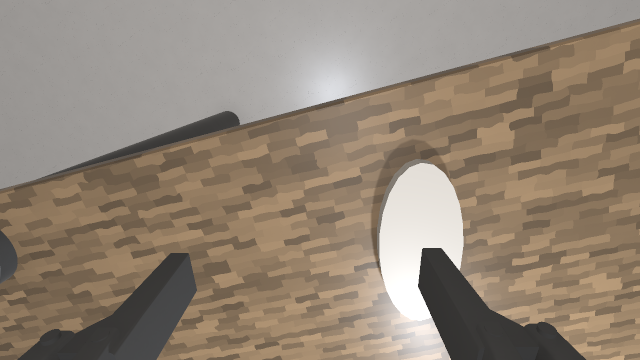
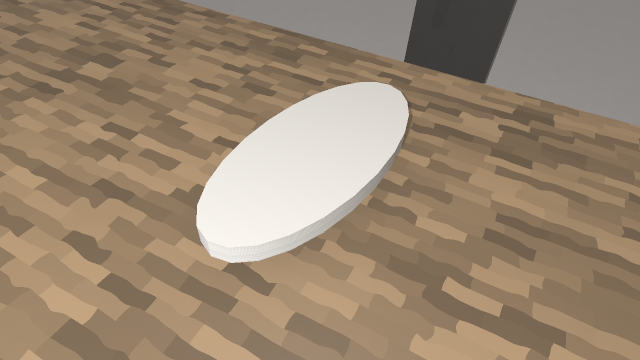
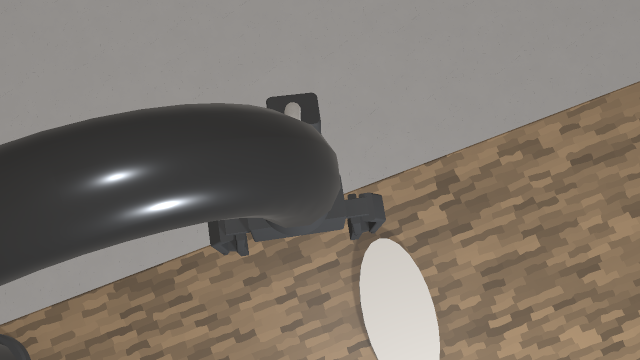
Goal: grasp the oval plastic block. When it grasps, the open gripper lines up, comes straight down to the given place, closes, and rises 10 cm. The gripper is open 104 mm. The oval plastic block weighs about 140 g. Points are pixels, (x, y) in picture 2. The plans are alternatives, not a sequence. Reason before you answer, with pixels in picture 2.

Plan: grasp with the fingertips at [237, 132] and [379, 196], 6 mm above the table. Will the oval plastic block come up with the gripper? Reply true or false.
Way in: clear.
The fingers overlap it by 7 mm from their tips.
Width at the pads: 82 mm
Once gripped, the pads press on it head-on.
Weight: about 140 g
Center of mass: [318, 152], 13 mm horizontally from the middle of where it's gripped
The pads can hold that.
Answer: true

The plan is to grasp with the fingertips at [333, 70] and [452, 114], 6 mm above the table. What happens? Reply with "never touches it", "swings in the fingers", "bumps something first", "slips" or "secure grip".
Way in: clear.
The fingers overlap it by 7 mm from their tips.
They meet a corner or a slope.
That's too steep for friction to hold.
Answer: slips

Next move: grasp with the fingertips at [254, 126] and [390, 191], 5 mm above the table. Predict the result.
Way in: clear.
The fingers overlap it by 8 mm from their tips.
Width at the pads: 82 mm
Once gripped, the pads press on it head-on.
Weight: about 140 g
Center of mass: [318, 152], 2 mm horizontally from the middle of where it's gripped
The pads can hold that.
Answer: It's held firmly, and lifts cleanly.
